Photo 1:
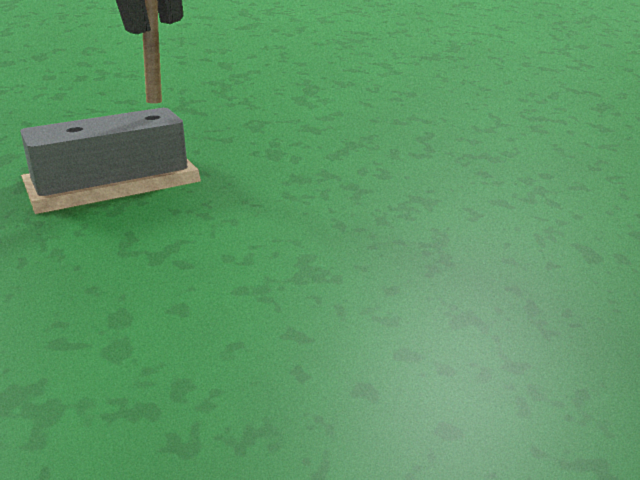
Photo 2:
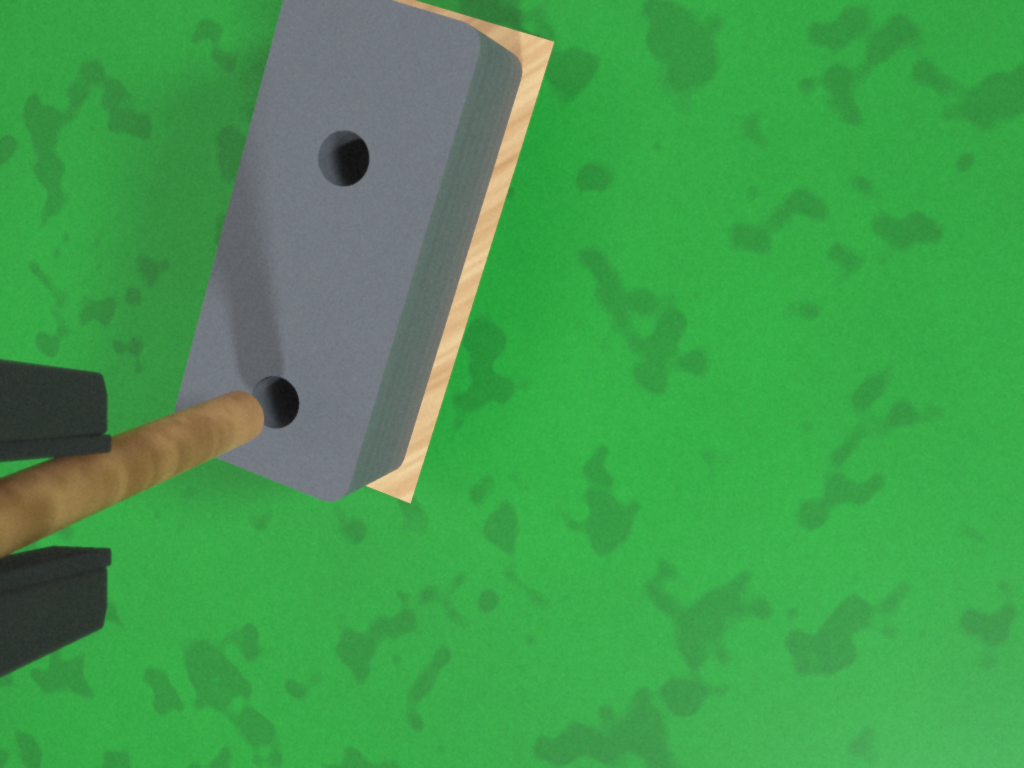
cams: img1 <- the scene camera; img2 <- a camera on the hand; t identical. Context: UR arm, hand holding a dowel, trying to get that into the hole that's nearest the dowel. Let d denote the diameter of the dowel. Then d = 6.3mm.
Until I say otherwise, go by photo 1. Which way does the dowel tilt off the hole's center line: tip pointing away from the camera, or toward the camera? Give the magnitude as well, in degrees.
toward, 1 degree

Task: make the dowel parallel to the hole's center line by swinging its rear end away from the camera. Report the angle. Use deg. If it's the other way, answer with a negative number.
-1

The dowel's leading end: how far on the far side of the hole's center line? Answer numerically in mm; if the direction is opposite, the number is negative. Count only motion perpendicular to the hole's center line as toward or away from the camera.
-1

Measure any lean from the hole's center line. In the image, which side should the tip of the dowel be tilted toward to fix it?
Right

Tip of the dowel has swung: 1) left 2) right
1
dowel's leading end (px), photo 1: [154, 101]
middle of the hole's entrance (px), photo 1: [152, 117]
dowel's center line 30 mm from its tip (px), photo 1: [150, 25]
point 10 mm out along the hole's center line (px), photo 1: [149, 93]
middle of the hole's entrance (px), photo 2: [274, 402]
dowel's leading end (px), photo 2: [240, 416]
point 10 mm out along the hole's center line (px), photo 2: [236, 413]
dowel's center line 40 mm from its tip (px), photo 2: [16, 510]
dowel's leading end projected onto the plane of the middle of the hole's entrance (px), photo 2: [265, 409]
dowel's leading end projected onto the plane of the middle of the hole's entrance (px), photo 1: [156, 117]
